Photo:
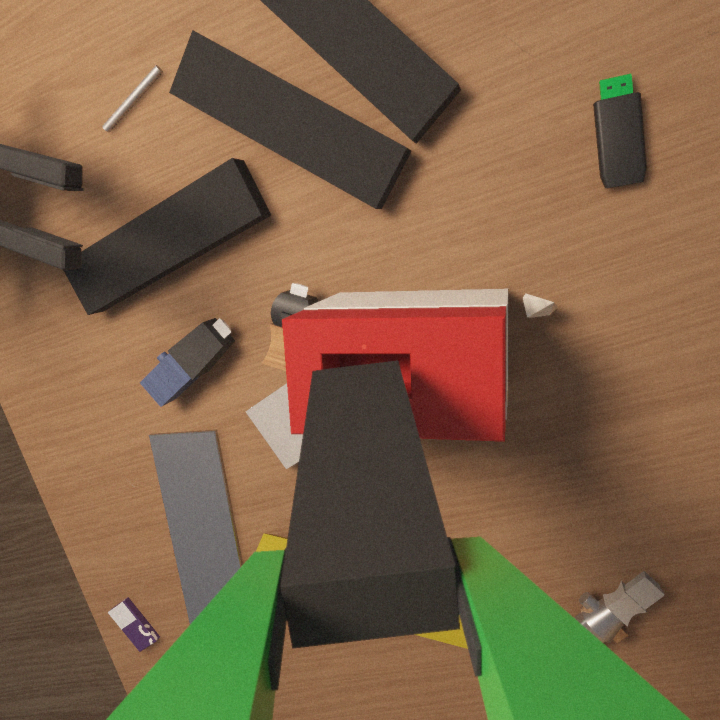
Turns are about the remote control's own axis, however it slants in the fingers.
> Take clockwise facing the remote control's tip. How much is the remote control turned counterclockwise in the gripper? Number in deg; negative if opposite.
-3.3

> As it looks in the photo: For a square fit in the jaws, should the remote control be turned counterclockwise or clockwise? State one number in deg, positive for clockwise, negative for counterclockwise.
3.3

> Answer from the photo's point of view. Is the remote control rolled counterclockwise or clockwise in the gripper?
counterclockwise

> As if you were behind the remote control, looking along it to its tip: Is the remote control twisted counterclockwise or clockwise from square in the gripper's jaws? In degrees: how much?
3.3° counterclockwise
